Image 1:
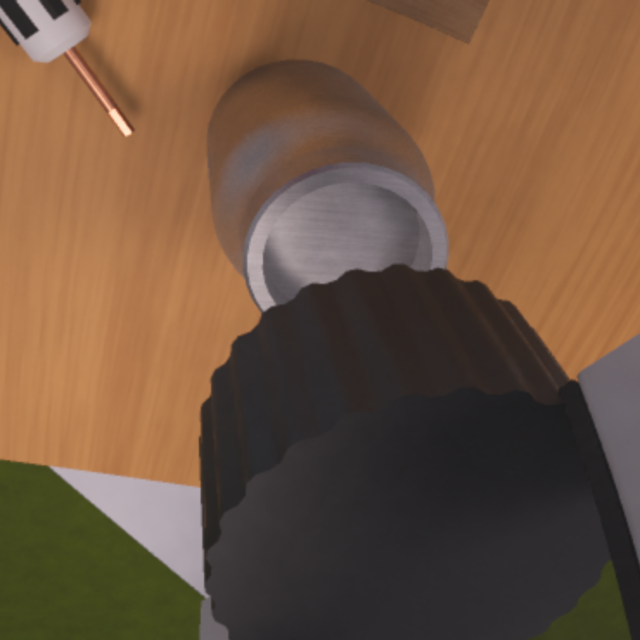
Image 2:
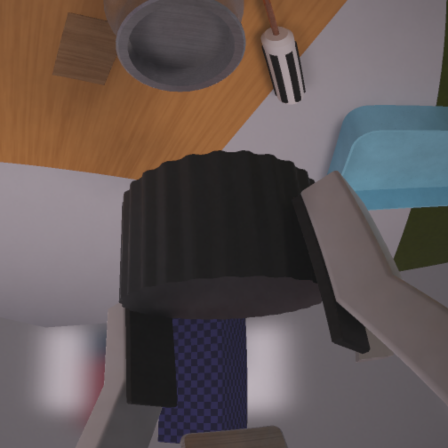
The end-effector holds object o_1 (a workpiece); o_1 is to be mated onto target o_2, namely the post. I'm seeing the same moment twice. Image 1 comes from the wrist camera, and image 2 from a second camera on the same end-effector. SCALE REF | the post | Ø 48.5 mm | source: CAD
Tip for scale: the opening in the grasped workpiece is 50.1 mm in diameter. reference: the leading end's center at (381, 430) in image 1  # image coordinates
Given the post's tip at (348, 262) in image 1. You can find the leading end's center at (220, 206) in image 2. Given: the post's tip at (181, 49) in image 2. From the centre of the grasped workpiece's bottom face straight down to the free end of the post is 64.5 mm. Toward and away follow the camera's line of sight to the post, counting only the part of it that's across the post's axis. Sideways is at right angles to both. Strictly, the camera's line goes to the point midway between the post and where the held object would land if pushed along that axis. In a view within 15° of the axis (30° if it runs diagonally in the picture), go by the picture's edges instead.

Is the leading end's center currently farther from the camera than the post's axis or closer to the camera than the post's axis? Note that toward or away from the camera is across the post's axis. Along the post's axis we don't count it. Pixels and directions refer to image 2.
farther
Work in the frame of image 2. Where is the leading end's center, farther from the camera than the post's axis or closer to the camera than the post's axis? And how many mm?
farther, 5.8 mm
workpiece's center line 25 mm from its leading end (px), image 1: (421, 552)
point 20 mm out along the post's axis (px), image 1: (366, 306)
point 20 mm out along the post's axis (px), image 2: (186, 84)
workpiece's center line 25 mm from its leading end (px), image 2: (225, 292)
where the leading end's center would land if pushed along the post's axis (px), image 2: (198, 58)
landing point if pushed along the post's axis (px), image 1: (319, 246)
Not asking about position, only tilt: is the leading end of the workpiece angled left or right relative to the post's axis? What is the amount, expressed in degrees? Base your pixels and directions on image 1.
left, 1 degree
